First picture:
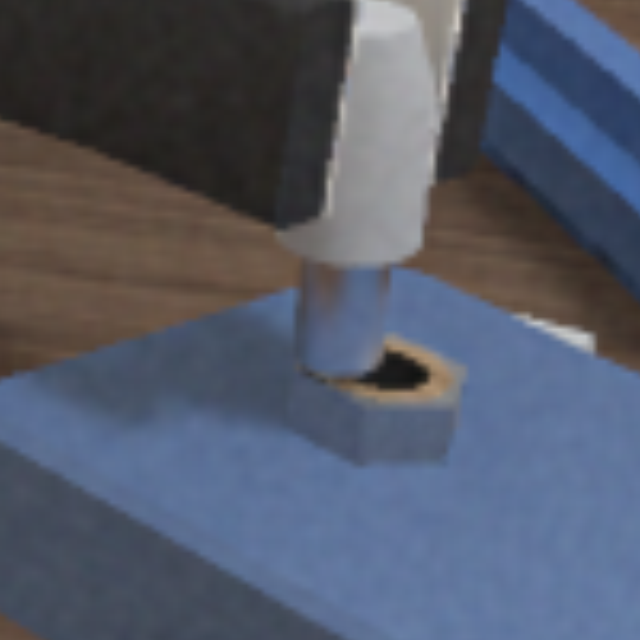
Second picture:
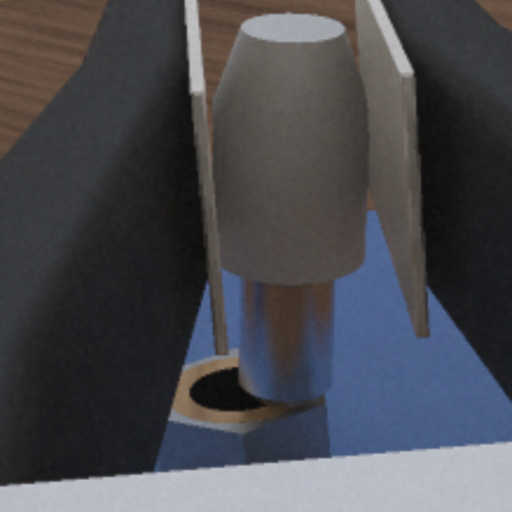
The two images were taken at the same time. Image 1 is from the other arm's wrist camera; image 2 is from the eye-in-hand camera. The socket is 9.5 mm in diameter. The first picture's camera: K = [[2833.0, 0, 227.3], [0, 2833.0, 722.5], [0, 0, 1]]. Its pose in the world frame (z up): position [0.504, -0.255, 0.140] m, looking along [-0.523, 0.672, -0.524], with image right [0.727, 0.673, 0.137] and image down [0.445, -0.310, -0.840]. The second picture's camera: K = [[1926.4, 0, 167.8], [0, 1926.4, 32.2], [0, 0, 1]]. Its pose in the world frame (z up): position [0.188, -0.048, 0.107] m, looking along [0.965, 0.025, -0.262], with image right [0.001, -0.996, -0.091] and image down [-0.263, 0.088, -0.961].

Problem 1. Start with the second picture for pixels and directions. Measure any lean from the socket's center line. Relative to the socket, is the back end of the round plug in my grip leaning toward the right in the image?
Yes
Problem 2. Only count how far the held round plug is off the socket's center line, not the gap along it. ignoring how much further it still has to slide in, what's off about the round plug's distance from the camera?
it's too close
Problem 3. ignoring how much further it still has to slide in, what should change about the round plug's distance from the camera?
make it farther
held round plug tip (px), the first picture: [336, 365]
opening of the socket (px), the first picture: [382, 369]
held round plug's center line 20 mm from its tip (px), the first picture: [353, 175]
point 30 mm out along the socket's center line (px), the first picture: [436, 75]
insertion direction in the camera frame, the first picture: [-0.14, 0.84, 0.52]
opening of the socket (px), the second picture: [239, 389]
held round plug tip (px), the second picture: [285, 392]
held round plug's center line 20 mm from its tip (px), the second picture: [289, 191]
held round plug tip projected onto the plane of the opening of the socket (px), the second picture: [285, 396]
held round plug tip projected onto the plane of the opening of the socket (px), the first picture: [335, 369]
